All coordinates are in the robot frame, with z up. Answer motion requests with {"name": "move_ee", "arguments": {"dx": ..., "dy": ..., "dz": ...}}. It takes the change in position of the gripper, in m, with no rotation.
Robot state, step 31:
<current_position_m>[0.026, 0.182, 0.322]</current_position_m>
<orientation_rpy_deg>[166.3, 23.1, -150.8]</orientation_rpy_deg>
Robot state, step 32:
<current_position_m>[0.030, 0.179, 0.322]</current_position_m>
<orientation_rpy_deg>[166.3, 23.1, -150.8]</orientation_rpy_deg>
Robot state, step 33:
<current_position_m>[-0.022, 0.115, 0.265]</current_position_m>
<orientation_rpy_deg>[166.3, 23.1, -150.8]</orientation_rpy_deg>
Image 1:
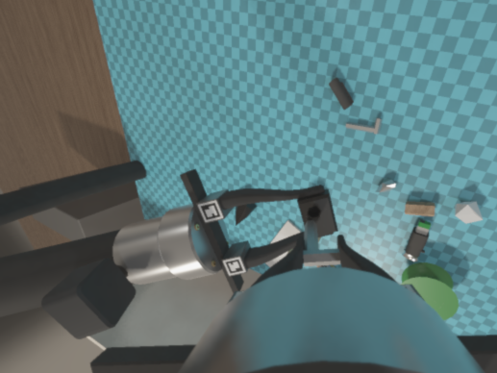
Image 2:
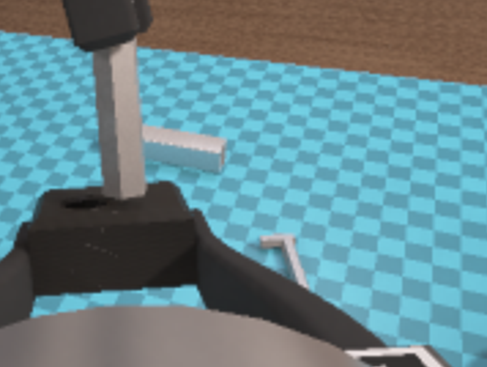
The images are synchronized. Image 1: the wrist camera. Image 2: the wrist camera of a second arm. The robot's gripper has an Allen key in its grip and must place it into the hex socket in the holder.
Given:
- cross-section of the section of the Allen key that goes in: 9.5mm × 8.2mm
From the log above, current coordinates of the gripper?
[-0.022, 0.115, 0.265]
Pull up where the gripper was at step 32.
[0.030, 0.179, 0.322]
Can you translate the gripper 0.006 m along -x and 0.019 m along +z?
{"name": "move_ee", "arguments": {"dx": -0.006, "dy": 0.000, "dz": 0.019}}
